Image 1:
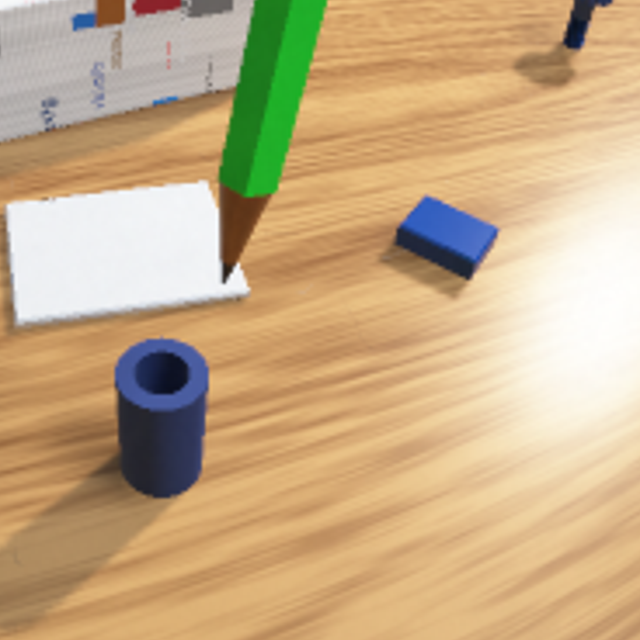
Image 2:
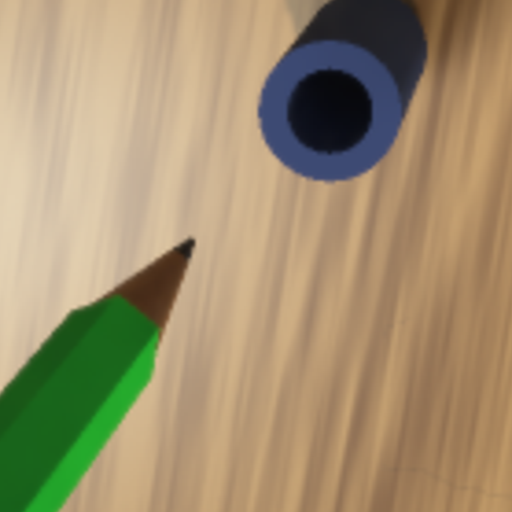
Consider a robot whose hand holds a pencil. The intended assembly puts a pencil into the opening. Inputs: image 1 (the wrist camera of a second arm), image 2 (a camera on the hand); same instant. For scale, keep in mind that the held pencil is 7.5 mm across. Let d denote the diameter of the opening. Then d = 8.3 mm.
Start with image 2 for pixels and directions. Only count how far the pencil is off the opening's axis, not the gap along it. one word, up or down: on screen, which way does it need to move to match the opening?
up
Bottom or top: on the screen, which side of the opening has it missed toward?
bottom
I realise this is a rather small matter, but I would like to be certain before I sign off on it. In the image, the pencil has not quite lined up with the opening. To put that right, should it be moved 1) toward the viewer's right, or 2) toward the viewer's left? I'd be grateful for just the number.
1
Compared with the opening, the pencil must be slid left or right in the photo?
Right
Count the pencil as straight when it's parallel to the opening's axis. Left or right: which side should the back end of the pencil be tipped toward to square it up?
Right
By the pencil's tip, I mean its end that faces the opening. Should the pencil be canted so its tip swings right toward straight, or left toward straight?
Left
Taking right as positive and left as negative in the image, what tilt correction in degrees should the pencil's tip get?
-4.7°
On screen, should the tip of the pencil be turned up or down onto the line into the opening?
down
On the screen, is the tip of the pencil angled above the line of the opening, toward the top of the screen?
Yes
